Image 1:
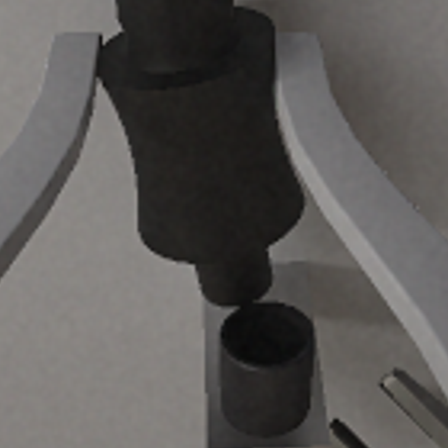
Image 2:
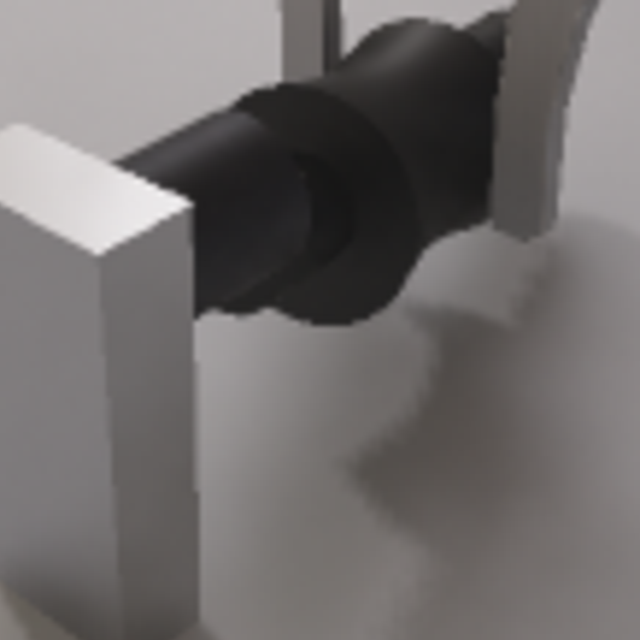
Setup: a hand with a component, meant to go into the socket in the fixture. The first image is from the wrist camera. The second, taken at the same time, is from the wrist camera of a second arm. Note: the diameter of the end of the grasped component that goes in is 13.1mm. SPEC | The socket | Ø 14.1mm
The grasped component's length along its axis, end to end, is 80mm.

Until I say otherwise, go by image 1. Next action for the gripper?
Tilt the component's rear end 10° right and 6° closer to the camera, pivoting on its leading end. Move the component 5.3 mm right and 10.6 mm closer to the camera. Then guide it straight in.
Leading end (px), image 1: [237, 285]
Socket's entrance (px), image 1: [267, 334]
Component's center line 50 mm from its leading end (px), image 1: [181, 32]
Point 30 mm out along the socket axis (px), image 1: [270, 201]
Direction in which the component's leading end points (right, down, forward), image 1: [0.20, 0.92, 0.34]
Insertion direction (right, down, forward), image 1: [0.04, 0.89, 0.45]
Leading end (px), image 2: [225, 260]
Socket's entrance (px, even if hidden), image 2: [249, 188]
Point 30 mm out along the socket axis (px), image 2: [428, 87]
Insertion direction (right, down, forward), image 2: [-0.73, 0.40, -0.55]
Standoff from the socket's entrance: 1.3 mm
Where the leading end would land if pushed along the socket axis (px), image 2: [216, 265]
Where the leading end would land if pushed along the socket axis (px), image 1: [237, 290]
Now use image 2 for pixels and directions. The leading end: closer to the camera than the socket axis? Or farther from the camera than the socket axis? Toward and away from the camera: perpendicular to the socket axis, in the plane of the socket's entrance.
Farther
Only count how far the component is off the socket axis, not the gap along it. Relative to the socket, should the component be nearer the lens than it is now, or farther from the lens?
Nearer
